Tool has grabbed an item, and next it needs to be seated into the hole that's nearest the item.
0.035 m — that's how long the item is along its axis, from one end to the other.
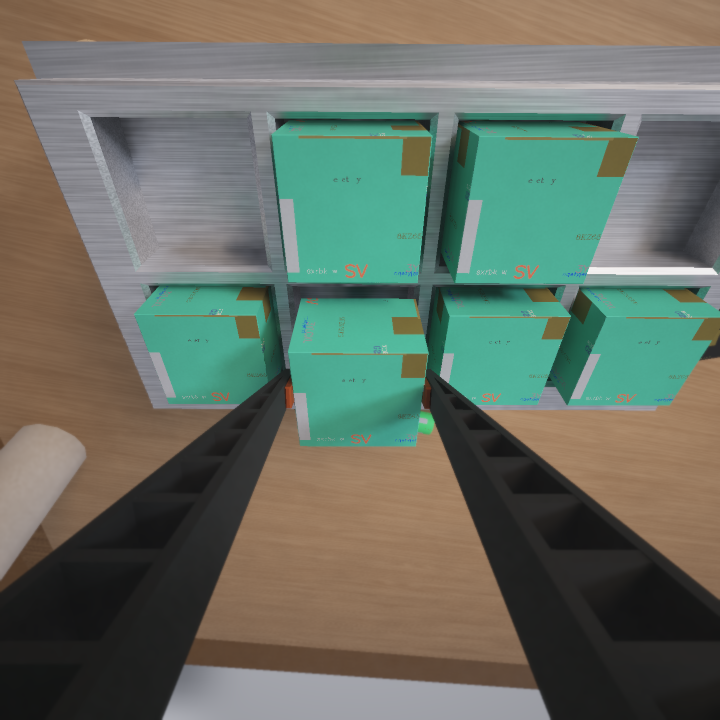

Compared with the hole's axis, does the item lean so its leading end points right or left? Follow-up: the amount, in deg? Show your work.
Leading end at [358, 345]
30 mm back along its center line: [358, 395]
If it were straight, that would be at [358, 395]
The difference has a component of 0.0 px left
At about 2.91 px/mm, that's 0.0 / 2.91 = 0.0 mm
Its back end leans asin(0.0 / 30) = 0° that way
=> 0 degrees

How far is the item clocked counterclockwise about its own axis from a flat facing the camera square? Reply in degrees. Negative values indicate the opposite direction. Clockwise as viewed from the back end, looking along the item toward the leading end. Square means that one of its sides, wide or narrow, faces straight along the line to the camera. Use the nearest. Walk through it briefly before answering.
Across its leading end, its midline runs from [305, 345] to [410, 345]
Square to the camera, that would run from [305, 344] to [410, 345]
So it's rolled about 0°
=> 0

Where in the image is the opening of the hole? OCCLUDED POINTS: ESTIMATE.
[353, 339]

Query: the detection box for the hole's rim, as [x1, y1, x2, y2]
[291, 288, 415, 383]

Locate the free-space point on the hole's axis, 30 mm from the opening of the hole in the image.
[352, 387]

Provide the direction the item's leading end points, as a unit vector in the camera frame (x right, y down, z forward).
[0.00, -0.60, 0.80]

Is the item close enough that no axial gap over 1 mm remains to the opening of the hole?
no

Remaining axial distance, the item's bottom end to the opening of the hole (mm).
3.9 mm

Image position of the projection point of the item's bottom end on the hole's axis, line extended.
[353, 345]

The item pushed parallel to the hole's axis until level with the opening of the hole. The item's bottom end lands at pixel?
[358, 339]
